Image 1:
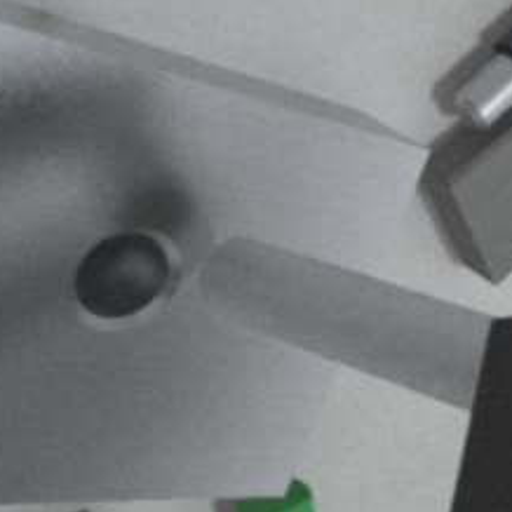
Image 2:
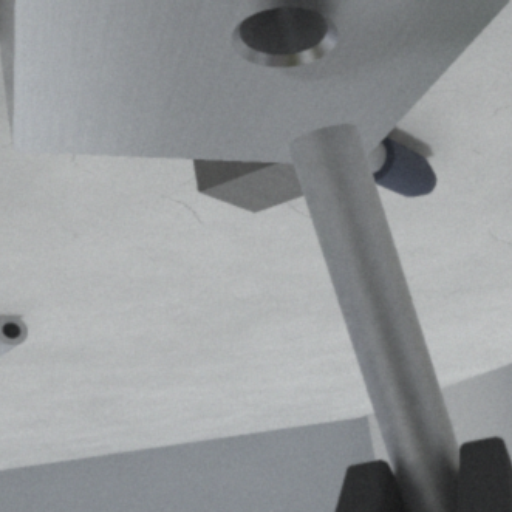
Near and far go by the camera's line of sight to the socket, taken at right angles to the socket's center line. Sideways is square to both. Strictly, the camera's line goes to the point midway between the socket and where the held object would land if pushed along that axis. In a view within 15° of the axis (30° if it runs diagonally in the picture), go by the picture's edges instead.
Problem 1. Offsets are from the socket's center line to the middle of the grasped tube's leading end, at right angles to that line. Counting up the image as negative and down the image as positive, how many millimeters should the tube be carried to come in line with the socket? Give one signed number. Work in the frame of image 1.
+9.4 mm
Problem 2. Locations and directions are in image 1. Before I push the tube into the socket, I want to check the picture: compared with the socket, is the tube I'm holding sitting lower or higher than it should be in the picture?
higher
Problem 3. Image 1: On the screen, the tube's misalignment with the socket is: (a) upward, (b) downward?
(a) upward
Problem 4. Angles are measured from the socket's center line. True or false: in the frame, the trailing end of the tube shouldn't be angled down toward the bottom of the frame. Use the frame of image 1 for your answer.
False
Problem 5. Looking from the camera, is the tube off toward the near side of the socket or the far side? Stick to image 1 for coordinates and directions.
Far side
